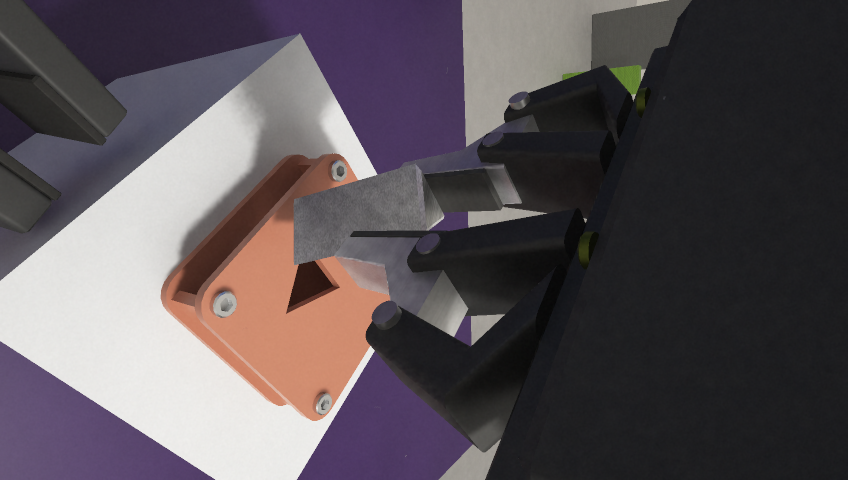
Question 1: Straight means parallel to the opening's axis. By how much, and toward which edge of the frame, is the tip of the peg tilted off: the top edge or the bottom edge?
18° toward the bottom edge
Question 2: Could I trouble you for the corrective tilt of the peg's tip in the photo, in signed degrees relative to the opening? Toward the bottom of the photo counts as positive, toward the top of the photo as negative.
-18°
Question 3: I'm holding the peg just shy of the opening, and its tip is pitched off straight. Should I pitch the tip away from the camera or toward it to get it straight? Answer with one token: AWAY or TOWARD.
AWAY
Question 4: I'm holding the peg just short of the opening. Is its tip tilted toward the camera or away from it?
Toward the camera.
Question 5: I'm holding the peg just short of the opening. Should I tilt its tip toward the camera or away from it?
Away from the camera.
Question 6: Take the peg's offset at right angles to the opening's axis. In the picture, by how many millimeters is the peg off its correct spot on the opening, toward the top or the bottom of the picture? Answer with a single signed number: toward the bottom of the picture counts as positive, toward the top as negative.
-10.6 mm
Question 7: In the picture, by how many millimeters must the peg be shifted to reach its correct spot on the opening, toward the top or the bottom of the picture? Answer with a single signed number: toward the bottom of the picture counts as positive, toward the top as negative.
+10.6 mm
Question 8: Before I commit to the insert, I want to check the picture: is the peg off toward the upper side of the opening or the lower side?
It's off toward the upper side in the picture.
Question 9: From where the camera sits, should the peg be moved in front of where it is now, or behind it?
behind
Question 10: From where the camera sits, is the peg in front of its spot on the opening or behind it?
in front
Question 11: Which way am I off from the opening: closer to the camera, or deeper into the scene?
Closer to the camera.
